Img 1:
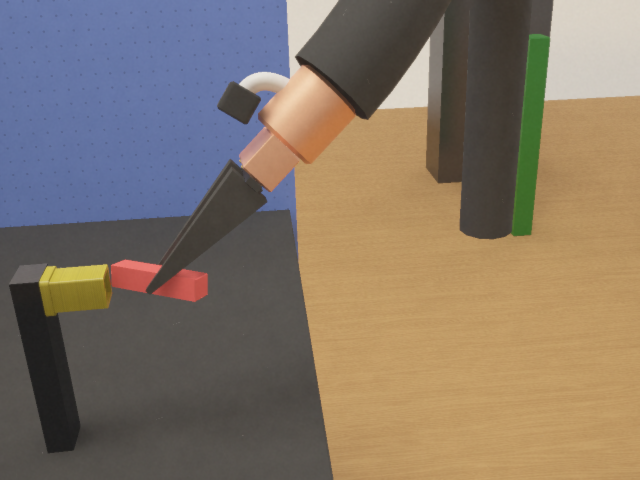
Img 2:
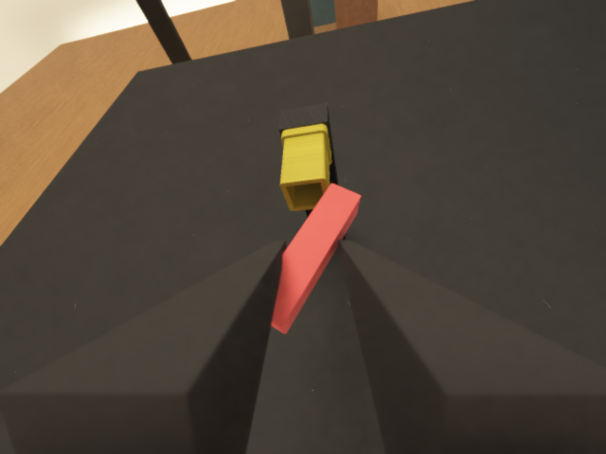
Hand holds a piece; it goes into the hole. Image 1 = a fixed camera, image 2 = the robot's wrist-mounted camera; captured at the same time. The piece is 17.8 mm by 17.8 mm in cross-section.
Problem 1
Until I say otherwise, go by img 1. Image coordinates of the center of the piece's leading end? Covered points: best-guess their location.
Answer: [117, 272]
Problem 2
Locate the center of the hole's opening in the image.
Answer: [107, 286]
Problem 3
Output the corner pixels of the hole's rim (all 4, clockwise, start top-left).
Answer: [107, 268], [111, 291], [107, 303], [103, 280]
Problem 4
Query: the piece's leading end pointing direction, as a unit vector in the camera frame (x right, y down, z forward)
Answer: [-0.92, -0.13, 0.37]
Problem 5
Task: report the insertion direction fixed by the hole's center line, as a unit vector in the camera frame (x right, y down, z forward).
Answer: [-0.99, 0.08, -0.11]
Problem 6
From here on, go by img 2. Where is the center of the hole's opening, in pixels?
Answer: [306, 195]
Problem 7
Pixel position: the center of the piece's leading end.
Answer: [345, 197]
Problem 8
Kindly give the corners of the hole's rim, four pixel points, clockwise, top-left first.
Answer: [285, 186], [320, 182], [325, 204], [293, 208]
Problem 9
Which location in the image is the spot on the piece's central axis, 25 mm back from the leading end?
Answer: [324, 231]
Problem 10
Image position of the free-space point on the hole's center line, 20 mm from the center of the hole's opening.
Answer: [305, 223]
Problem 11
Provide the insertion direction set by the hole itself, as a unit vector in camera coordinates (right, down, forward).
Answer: [0.02, -0.83, 0.56]
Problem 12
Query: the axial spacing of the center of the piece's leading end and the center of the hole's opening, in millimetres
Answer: 5
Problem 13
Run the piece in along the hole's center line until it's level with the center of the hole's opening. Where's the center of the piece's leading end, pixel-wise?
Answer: [344, 191]
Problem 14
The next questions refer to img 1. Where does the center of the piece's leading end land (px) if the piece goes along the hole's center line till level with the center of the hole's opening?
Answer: [111, 273]
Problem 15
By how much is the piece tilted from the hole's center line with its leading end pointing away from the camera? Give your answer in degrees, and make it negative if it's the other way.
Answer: 28.0
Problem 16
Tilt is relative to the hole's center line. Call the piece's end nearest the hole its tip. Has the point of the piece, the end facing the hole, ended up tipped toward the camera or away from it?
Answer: Away from it
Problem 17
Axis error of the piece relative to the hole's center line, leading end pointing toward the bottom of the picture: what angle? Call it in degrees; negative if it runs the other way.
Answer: -12.3
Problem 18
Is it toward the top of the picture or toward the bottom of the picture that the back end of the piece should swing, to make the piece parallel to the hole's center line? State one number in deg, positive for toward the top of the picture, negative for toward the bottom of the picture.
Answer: 12.3
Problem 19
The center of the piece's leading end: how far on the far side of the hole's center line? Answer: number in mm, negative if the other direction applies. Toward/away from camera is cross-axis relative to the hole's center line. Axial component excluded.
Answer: 21
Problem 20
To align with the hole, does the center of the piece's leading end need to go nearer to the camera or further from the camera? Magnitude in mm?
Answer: 21 mm nearer
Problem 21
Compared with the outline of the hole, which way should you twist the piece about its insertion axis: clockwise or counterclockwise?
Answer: Twist it counterclockwise.
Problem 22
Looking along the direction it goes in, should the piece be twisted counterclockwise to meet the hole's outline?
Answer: Yes.
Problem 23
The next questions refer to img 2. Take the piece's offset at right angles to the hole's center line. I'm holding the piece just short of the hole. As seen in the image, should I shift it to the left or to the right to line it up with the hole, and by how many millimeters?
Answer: To the left, 23 mm
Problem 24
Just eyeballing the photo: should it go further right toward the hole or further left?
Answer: It should go further left.
